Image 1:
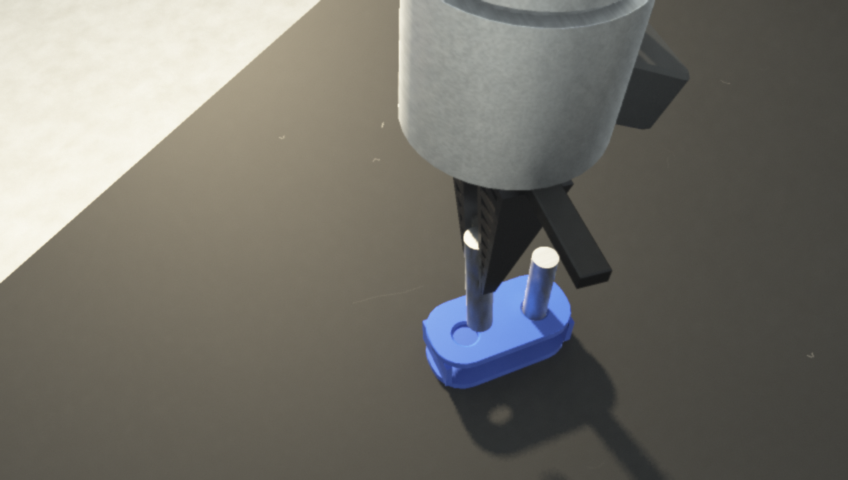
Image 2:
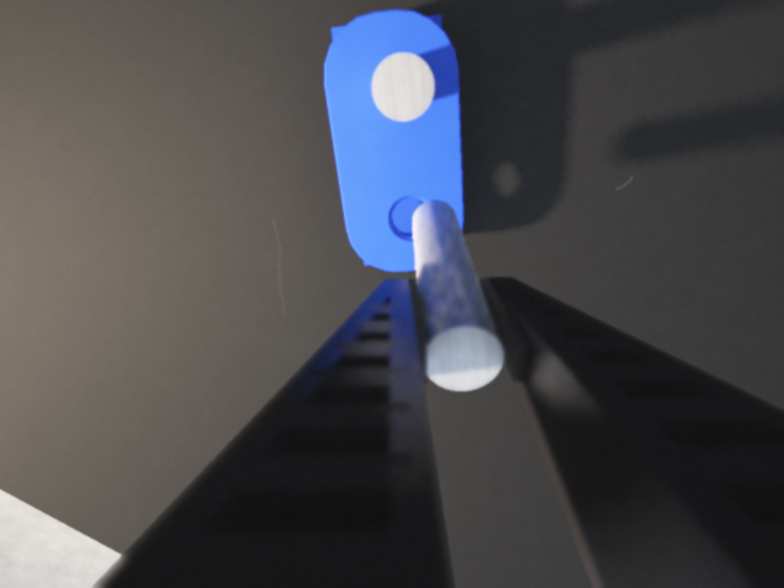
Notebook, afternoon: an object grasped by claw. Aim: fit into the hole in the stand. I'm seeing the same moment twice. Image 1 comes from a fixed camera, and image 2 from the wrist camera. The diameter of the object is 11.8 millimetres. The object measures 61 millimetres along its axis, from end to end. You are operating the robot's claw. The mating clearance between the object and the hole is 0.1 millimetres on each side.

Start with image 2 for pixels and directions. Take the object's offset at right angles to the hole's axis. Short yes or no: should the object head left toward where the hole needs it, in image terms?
Yes
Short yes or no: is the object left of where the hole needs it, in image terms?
No
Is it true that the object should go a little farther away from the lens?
Yes
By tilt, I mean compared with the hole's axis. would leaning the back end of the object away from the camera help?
no
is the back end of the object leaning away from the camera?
yes
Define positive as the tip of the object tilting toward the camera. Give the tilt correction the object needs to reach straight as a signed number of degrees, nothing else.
-3.2
